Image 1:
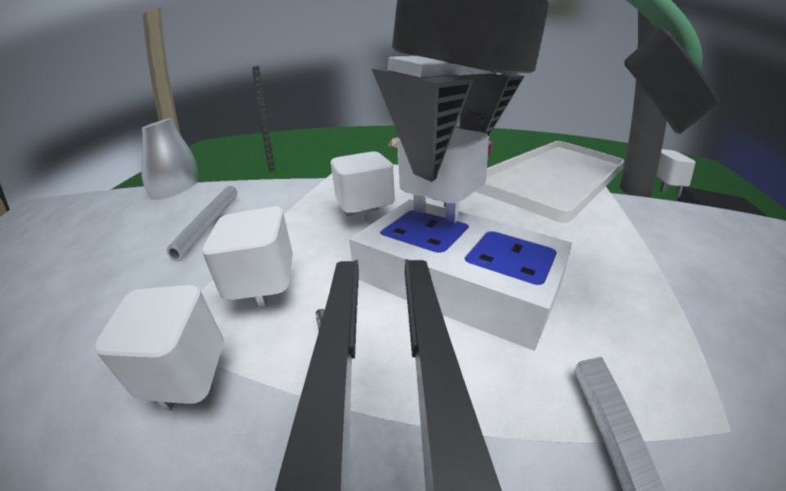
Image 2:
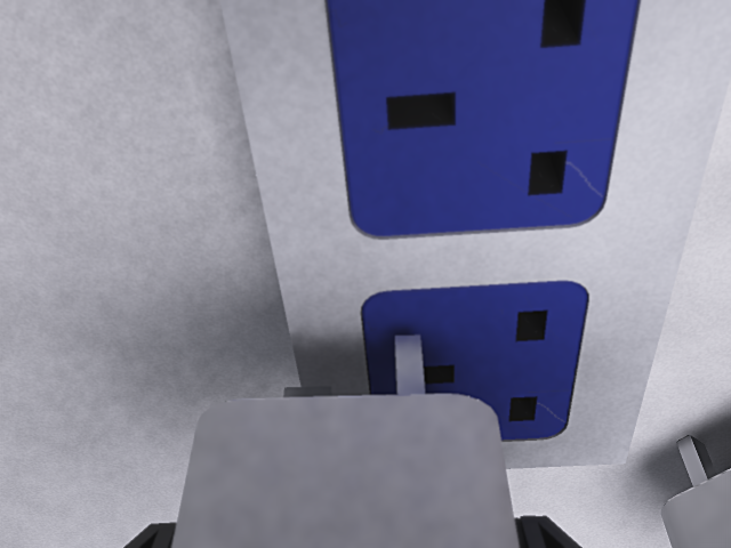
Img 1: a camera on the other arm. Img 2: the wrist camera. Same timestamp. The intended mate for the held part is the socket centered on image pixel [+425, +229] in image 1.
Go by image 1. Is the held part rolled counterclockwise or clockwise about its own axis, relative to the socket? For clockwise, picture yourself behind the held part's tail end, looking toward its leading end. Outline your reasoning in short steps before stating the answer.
Across its leading end, its midline runs from (424, 204) to (464, 216)
Matched to the socket, that would run from (423, 205) to (464, 215)
So it's rolled about 2° clockwise
Answer: clockwise
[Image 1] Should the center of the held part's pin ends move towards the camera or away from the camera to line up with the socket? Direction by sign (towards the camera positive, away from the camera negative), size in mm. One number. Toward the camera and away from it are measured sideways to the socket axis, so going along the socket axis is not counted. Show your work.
Image 1: leading end at (443, 210), socket at (425, 229)
Image 2: leading end at (352, 391), socket at (472, 372)
Let g be the gap along the axis, d the offset away from image 1's camera, and s the offset to the right in image 1
s ≈ 10.6 mm
In image 1 it looks 11.4 mm out along the axis: 0.87 g + 0.49 d - 0.02 s = 11.4
In image 2 it looks -20.8 mm across the axis (right is positive): -0.92 d - 0.38 s = -20.8
Solving: g = 3.1 mm, d = 18.2 mm
Answer: 18.2
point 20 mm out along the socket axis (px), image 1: (425, 196)
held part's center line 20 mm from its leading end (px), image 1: (444, 179)
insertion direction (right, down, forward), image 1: [0.05, 0.85, 0.53]
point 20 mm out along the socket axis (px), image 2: (486, 472)
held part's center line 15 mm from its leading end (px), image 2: (351, 466)
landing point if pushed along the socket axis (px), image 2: (352, 377)
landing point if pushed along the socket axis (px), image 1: (443, 214)
